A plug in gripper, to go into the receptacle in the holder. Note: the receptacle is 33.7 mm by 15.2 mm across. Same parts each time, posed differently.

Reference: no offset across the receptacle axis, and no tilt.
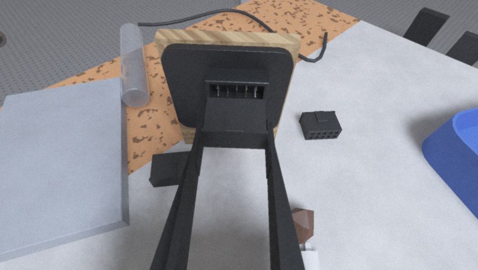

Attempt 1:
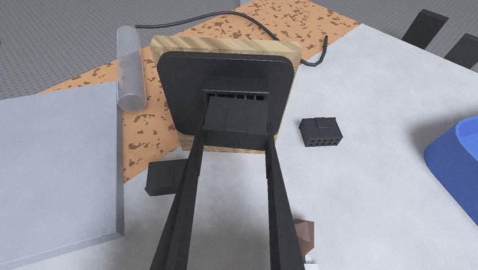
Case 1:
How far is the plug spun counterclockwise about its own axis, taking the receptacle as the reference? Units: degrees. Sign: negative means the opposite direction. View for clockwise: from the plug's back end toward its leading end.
0.3
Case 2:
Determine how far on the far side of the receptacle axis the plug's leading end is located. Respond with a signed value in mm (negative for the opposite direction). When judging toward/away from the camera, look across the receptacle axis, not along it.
0.1
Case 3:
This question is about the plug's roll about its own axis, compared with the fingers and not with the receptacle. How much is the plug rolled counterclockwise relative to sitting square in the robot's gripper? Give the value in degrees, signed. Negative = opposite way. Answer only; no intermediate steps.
0.0
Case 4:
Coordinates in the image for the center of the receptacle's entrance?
(235, 103)

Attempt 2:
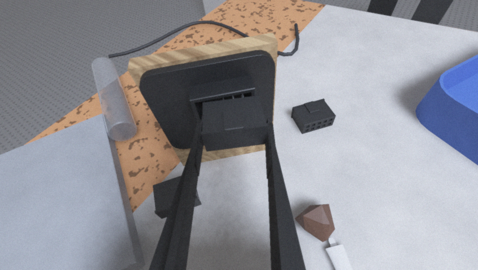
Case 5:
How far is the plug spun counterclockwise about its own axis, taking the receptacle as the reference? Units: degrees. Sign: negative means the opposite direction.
-0.7
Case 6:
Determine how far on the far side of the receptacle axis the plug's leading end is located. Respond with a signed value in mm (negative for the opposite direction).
0.6
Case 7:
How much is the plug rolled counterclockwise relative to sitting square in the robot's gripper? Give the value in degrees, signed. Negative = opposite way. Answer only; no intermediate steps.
6.4
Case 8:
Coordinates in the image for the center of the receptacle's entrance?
(224, 106)

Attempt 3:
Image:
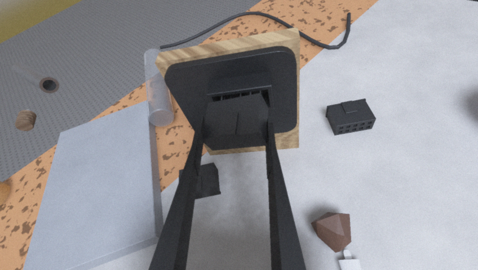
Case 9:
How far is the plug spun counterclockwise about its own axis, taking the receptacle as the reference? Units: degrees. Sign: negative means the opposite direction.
11.1
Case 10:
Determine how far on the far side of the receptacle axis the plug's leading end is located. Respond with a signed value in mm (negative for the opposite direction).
-1.8
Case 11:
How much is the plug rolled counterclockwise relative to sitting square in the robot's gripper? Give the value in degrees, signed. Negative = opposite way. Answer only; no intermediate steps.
24.8
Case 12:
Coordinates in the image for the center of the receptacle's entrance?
(241, 102)

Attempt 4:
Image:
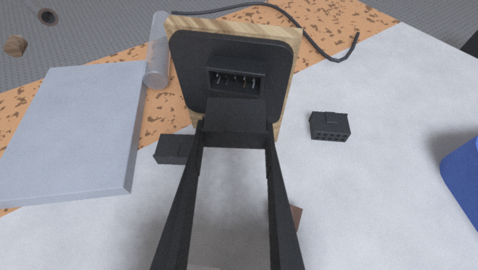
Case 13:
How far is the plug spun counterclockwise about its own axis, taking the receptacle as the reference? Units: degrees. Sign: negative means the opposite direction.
-1.8
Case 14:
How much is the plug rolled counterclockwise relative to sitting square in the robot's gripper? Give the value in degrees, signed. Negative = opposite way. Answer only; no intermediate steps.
0.0
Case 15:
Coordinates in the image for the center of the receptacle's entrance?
(234, 83)

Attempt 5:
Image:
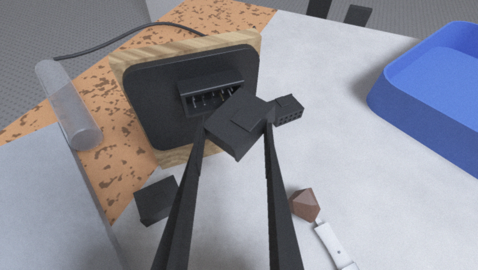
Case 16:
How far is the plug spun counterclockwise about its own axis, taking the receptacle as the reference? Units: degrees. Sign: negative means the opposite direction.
11.1
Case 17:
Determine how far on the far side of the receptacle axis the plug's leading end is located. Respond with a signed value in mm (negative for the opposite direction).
2.5
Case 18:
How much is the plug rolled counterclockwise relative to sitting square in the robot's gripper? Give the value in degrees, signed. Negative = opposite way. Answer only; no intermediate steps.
13.8
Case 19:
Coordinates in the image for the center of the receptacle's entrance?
(214, 100)
